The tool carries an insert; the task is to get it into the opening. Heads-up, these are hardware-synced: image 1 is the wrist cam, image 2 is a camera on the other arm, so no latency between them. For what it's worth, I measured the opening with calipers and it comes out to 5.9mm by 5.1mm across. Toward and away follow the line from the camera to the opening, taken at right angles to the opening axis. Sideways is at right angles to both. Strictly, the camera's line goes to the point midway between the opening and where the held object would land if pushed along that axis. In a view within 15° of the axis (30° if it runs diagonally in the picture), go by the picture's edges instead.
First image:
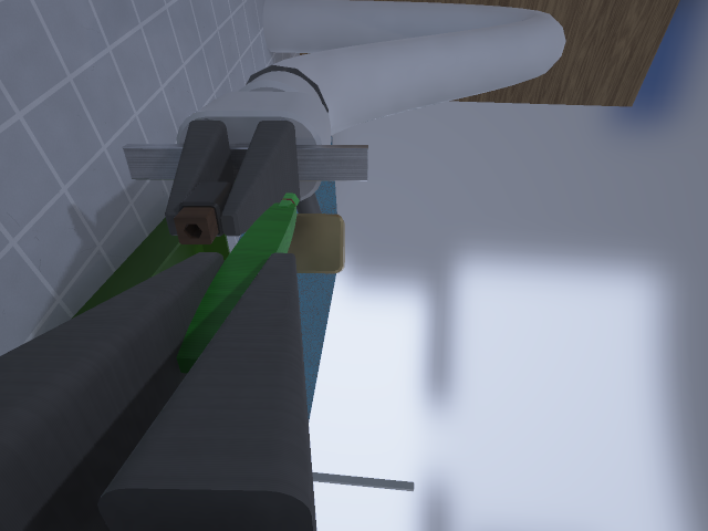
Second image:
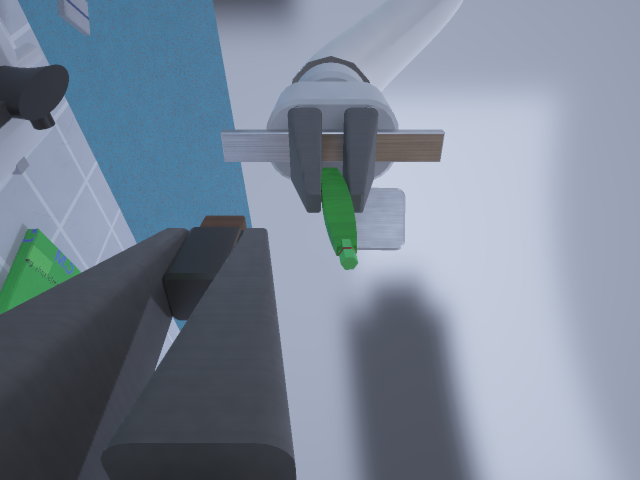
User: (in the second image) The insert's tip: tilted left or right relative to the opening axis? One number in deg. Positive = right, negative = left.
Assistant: 4

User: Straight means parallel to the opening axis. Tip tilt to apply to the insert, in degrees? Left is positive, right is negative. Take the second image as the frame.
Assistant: +4°

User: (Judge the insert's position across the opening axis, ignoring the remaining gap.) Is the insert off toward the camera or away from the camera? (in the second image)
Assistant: away from the camera

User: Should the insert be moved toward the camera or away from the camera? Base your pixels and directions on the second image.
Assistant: toward the camera
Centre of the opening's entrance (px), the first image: (192, 231)
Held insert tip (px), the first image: (291, 199)
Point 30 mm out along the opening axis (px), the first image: (151, 285)
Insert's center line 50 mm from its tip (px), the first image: (231, 303)
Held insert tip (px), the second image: (349, 263)
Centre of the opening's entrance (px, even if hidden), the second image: (227, 231)
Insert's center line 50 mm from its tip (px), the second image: (333, 187)
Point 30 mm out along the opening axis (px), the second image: (247, 184)
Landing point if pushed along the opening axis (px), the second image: (350, 268)
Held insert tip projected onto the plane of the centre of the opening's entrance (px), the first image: (292, 196)
